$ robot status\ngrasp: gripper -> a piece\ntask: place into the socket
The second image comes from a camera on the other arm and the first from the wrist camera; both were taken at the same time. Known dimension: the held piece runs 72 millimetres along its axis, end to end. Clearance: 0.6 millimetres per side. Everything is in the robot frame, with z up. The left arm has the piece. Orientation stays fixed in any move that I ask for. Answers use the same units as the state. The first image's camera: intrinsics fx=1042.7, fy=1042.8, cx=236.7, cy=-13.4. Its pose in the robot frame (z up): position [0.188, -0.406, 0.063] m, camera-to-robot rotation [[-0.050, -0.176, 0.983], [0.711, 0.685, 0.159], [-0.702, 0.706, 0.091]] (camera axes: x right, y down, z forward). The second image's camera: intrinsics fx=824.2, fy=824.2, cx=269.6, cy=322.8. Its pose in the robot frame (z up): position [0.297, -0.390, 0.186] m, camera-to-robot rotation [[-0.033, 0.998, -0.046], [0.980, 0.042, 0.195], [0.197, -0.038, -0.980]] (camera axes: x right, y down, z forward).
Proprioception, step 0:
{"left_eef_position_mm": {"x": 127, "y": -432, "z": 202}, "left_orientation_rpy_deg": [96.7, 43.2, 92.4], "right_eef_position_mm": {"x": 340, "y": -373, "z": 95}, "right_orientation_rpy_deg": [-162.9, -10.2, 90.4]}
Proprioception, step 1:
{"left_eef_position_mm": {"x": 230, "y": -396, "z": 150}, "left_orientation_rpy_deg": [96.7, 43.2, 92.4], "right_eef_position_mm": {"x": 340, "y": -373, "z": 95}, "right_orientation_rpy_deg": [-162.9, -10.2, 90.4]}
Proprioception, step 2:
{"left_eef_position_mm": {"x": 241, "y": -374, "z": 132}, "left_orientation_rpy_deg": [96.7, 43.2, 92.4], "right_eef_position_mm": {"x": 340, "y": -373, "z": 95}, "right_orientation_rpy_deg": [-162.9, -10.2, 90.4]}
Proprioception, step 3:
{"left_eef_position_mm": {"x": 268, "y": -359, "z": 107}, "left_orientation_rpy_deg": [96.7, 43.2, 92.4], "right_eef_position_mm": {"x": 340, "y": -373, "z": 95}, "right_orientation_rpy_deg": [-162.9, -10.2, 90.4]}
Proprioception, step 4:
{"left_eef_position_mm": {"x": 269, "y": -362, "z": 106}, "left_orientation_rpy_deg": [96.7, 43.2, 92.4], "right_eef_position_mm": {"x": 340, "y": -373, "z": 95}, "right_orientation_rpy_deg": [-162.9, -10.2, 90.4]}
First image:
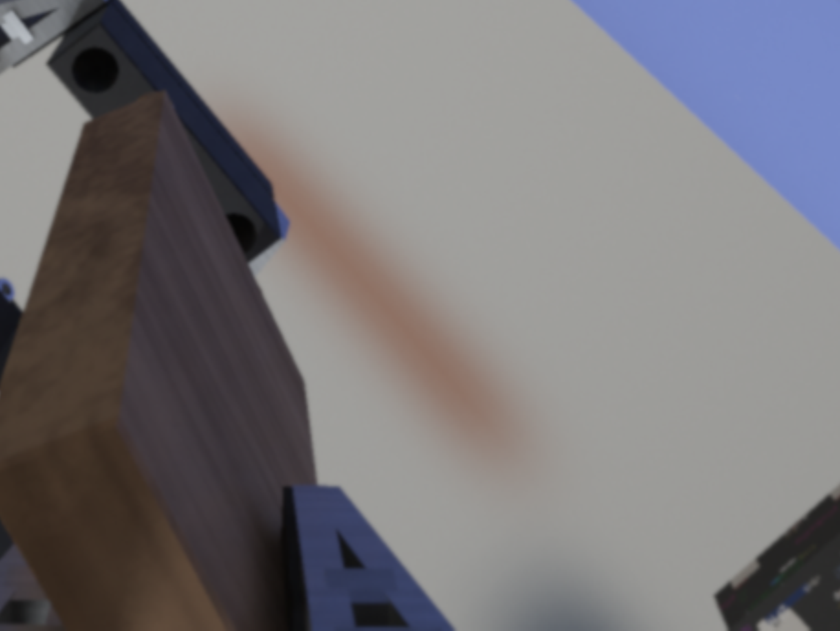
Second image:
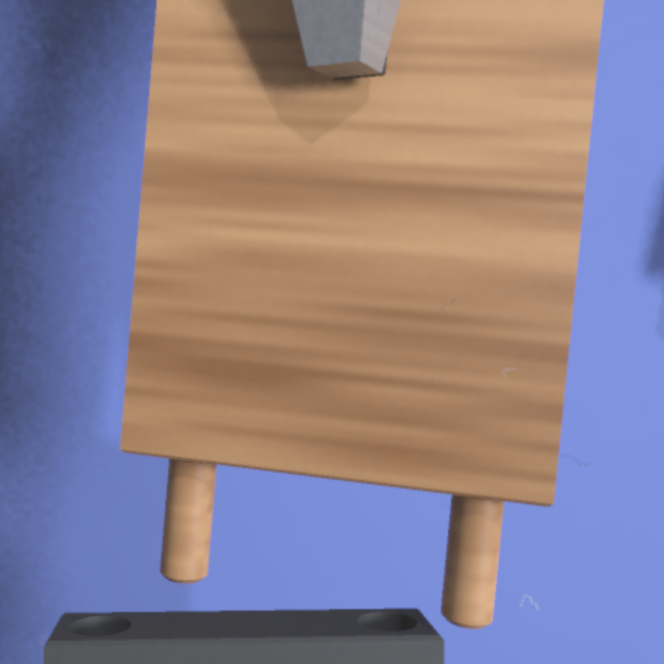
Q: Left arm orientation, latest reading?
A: [96.7, 43.2, 92.4]
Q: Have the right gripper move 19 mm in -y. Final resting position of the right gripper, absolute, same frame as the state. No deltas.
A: {"x": 340, "y": -392, "z": 95}
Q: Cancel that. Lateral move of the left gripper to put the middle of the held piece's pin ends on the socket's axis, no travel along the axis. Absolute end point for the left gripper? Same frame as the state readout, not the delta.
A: {"x": 269, "y": -370, "z": 105}
